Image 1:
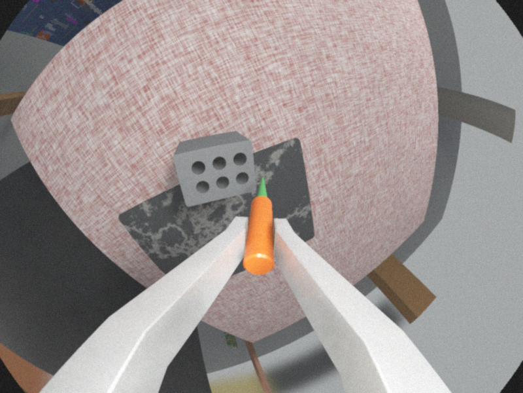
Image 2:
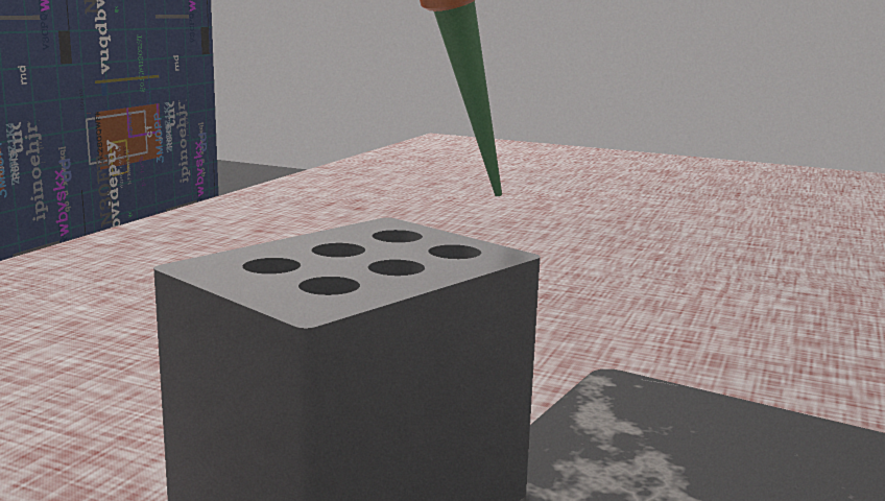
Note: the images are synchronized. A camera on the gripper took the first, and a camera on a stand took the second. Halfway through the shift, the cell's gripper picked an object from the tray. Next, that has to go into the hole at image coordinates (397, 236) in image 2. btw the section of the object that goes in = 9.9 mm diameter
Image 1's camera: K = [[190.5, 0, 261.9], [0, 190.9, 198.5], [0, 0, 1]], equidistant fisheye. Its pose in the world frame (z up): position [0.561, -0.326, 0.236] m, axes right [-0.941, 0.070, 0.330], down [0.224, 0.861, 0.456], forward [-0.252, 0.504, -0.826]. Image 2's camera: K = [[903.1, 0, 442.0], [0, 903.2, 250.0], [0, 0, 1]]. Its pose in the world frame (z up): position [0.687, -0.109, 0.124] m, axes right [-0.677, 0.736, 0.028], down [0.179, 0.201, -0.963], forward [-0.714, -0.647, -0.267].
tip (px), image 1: (262,178)
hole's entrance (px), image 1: (240,159)
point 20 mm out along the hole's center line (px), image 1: (245,165)
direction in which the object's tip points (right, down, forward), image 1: [0.02, -0.47, 0.88]
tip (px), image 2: (498,195)
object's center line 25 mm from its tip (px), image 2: (477,104)
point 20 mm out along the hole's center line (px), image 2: (398,159)
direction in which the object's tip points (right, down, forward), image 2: [0.24, 0.85, 0.47]
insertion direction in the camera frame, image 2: [-0.03, 0.96, 0.27]
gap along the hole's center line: 12 mm
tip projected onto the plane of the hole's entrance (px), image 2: (496,238)
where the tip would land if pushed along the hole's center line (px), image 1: (259,173)
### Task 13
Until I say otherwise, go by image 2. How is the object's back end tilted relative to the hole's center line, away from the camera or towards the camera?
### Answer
towards
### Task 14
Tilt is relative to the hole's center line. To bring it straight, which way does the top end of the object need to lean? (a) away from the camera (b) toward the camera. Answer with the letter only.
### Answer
a
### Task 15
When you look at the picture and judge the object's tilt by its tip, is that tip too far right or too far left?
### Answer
The tip is too far right.
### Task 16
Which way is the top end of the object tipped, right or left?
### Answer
It's tipped left.
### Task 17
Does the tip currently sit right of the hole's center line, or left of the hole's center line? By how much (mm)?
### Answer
26 mm right
